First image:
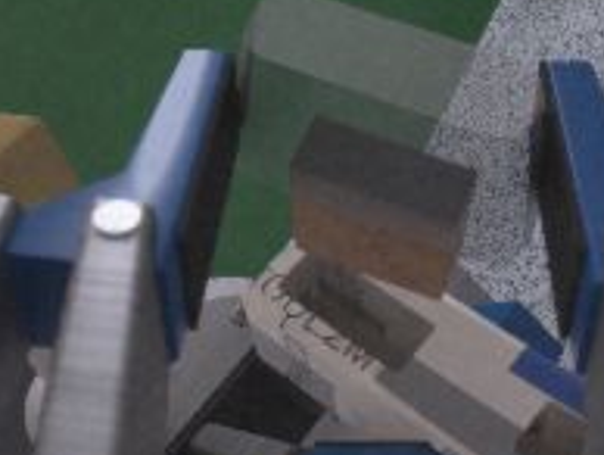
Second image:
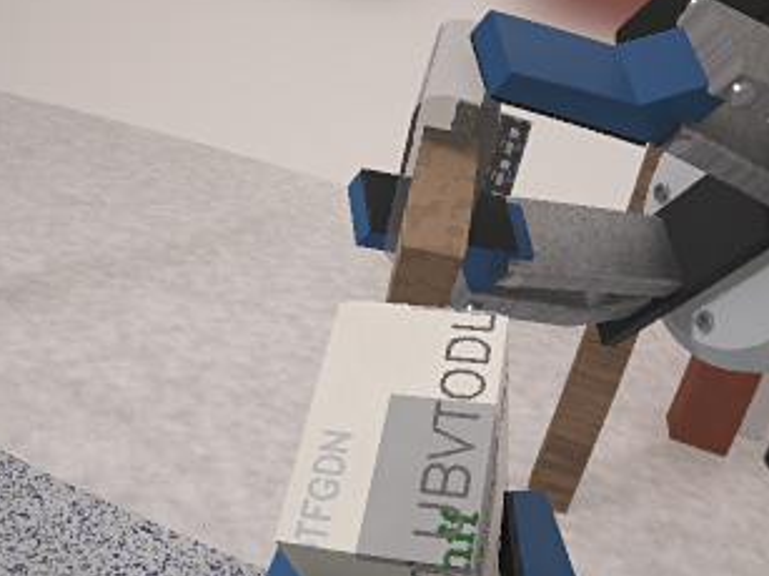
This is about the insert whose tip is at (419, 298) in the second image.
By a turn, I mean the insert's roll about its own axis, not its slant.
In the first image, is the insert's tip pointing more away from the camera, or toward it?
away
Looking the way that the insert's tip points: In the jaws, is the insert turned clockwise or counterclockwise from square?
clockwise
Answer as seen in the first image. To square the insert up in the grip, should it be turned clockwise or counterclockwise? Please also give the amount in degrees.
counterclockwise, 20 degrees
